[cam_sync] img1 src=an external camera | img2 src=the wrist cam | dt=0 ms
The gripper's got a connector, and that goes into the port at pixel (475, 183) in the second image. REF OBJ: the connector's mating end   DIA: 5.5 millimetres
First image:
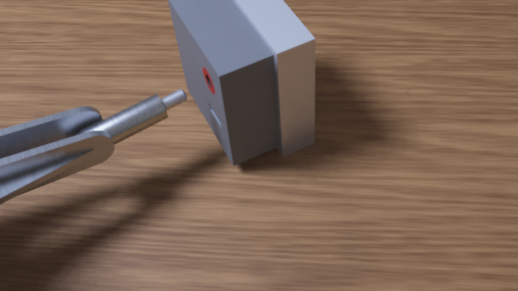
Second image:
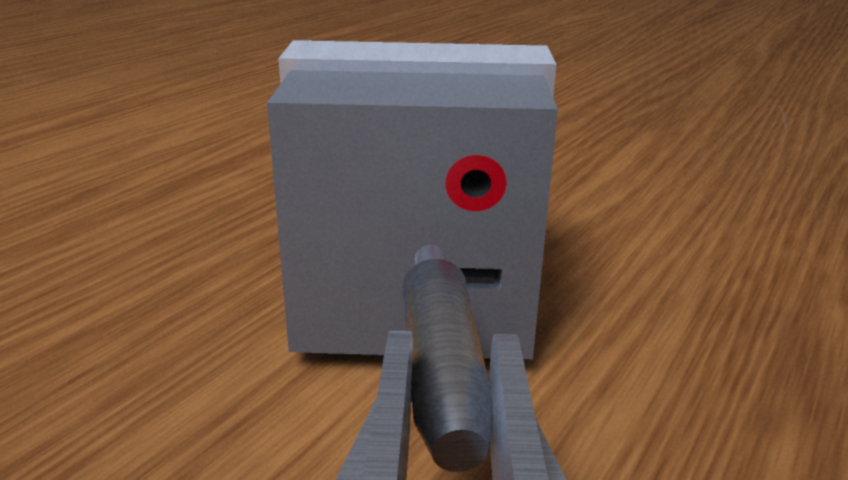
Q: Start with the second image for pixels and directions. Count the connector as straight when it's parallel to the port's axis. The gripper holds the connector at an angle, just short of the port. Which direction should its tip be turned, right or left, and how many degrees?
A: Right, 6 degrees

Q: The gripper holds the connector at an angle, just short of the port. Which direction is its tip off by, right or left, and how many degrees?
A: Left, 6 degrees

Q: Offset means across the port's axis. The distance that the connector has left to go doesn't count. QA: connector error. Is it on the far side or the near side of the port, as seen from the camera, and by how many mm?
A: Far side, 10.7 mm

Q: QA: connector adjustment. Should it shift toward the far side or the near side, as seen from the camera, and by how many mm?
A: Near side, 10.7 mm

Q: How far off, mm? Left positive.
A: 8.9 mm

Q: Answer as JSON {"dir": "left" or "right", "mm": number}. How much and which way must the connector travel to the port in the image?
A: {"dir": "right", "mm": 8.9}
